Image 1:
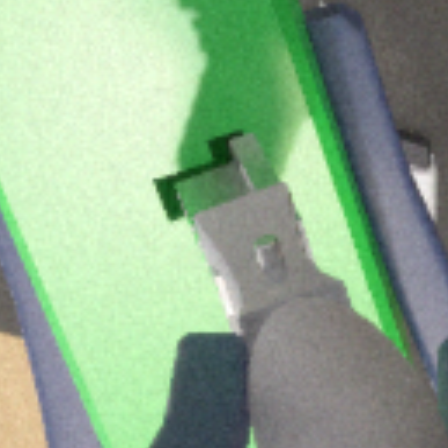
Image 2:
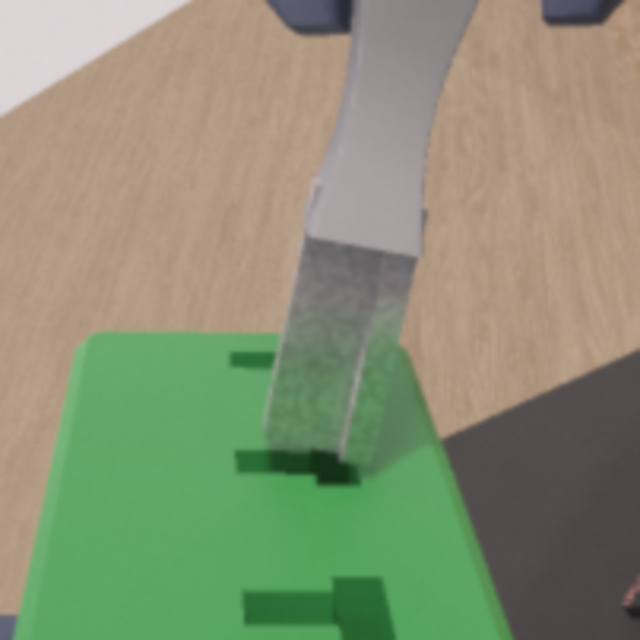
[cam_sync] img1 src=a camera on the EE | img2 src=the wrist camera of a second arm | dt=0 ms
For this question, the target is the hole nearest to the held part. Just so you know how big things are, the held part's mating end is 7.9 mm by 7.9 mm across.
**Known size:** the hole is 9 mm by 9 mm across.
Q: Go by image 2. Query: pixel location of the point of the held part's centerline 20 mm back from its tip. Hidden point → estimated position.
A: (370, 180)
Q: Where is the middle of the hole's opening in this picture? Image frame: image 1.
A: (208, 186)
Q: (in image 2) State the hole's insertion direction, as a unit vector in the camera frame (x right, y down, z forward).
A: [0.00, 0.95, 0.33]
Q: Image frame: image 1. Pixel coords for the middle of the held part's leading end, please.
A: (222, 185)
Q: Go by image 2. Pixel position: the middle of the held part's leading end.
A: (314, 441)
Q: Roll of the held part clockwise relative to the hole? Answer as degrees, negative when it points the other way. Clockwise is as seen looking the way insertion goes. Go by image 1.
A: 2
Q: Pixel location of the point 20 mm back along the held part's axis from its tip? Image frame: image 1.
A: (270, 283)
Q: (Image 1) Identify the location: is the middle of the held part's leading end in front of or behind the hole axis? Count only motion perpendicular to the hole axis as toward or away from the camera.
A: in front
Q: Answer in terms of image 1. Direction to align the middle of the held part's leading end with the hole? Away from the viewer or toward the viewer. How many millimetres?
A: 1 mm away
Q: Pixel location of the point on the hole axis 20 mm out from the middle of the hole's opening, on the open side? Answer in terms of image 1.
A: (219, 313)
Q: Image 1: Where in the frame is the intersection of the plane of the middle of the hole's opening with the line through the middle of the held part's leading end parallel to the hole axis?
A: (221, 176)
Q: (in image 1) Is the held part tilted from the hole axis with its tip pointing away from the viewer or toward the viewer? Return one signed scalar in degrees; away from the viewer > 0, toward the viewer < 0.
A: 6
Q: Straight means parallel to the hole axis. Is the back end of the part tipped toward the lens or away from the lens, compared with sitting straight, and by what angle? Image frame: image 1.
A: Toward the lens, 6°
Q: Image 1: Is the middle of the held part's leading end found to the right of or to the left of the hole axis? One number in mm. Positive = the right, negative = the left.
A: 1
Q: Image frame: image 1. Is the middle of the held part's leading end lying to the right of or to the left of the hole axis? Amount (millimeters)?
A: 1 mm right
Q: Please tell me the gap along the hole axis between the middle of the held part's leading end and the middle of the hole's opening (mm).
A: 1
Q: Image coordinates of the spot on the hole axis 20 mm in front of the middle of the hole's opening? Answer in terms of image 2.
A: (304, 200)
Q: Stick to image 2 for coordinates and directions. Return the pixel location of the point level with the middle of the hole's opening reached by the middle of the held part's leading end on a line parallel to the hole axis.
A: (313, 459)
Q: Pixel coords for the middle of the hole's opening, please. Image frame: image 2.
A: (295, 462)
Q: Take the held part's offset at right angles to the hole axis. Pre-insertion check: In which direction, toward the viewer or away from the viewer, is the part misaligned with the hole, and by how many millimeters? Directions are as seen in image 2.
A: Away from the viewer, 1 mm
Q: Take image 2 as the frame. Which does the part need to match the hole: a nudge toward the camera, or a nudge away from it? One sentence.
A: It needs a nudge toward the camera.
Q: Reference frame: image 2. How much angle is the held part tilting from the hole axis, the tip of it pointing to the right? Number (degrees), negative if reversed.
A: -10
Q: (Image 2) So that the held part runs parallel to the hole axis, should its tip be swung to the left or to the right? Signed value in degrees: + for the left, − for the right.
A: -10
